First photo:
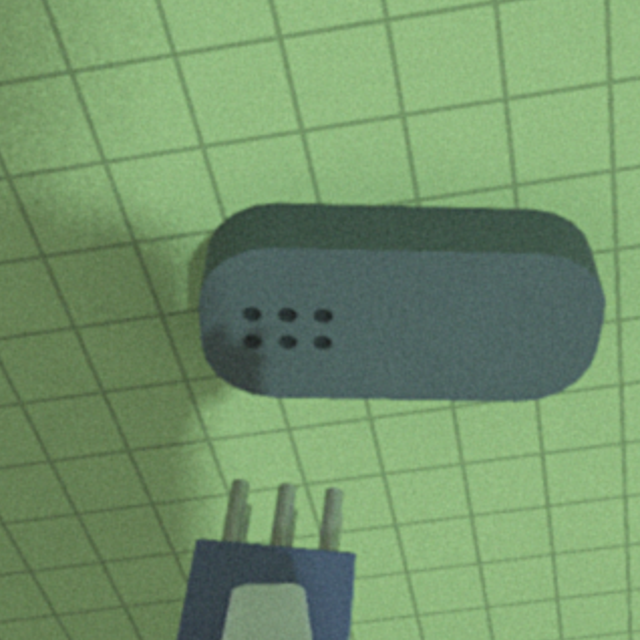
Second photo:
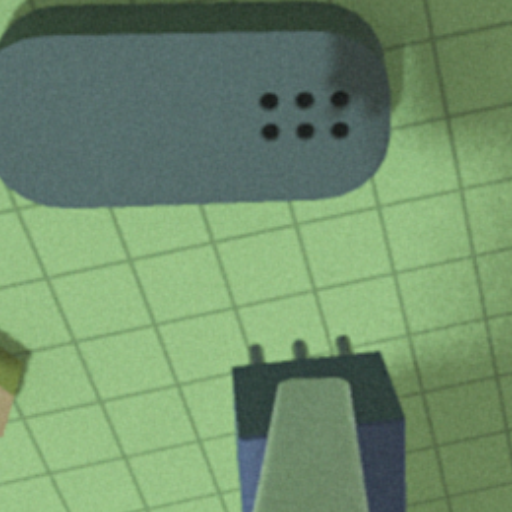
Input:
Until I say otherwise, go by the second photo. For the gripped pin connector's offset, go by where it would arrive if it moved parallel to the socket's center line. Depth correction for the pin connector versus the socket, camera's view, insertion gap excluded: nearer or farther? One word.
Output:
nearer
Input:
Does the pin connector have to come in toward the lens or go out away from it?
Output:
in
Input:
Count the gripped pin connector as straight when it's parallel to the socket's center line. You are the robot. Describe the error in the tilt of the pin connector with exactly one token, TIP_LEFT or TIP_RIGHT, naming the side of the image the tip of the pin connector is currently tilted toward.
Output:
TIP_LEFT
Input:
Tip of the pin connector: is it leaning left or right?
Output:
Left.
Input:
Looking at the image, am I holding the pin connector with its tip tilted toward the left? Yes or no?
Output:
Yes
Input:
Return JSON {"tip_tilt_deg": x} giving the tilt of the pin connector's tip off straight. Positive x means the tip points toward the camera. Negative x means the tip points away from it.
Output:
{"tip_tilt_deg": -12}
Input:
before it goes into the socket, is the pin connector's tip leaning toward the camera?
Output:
no
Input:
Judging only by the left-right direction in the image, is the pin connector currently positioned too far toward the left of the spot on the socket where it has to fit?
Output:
Yes
